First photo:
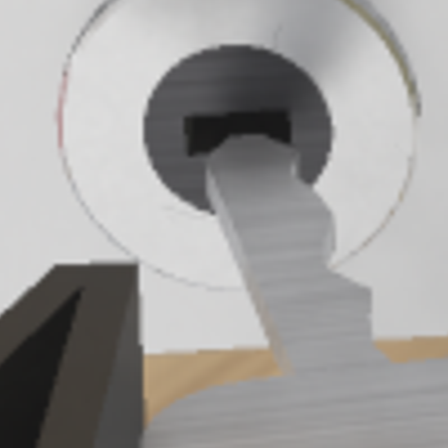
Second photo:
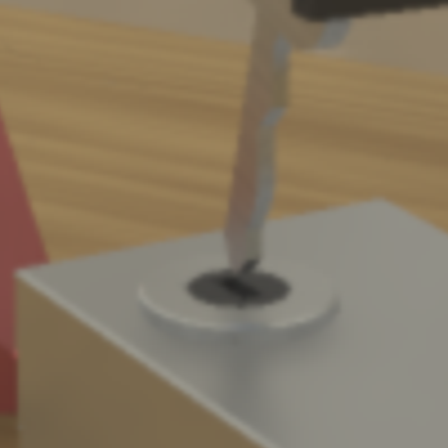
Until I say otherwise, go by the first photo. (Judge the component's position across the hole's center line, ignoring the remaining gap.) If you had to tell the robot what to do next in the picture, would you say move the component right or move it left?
I'd say move it left.

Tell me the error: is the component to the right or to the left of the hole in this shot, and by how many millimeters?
To the right, 0.6 millimeters

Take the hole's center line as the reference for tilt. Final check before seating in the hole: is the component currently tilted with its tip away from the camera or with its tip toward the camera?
It is tilted with its tip 3° away from the camera.

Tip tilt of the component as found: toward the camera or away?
As found, the tip is tilted 3° away from the camera.

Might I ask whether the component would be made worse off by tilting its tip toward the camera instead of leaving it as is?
No

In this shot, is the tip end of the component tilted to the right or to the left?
It's tilted to the left.
